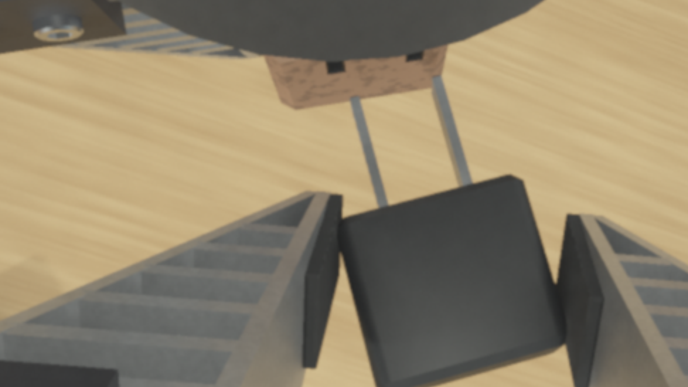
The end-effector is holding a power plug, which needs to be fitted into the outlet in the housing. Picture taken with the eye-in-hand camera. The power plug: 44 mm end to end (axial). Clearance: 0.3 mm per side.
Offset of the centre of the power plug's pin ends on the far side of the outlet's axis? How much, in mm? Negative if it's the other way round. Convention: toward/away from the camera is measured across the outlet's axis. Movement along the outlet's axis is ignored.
-4.2
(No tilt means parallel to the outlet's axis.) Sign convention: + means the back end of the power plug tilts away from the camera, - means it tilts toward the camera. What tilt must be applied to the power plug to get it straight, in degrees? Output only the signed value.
+5
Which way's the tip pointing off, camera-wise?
Away from the camera.
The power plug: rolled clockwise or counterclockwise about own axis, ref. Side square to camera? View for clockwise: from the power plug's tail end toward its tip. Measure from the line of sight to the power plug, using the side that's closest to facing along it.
Clockwise
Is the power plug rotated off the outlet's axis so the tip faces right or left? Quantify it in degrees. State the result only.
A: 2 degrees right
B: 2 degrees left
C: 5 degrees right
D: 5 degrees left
D
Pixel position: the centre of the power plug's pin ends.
x=395, y=92
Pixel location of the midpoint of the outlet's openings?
x=375, y=59
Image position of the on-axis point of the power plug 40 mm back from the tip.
x=466, y=345
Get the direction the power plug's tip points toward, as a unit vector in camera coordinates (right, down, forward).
[-0.27, -0.94, 0.21]
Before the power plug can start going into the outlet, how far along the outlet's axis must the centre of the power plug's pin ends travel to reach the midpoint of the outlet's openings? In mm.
7.0 mm
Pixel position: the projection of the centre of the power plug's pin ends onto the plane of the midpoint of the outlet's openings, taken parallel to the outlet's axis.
x=387, y=48
